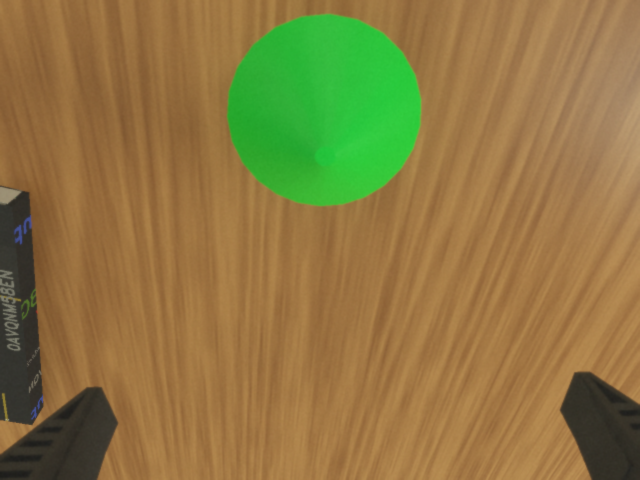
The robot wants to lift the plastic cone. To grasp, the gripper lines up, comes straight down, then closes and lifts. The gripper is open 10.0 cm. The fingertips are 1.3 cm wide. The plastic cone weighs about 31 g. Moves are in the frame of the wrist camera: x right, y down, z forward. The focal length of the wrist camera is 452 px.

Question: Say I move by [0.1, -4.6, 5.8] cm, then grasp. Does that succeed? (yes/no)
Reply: no

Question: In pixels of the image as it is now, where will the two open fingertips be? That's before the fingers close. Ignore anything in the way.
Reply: [188, 214] and [476, 202]

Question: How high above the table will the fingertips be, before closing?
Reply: 1.0 cm
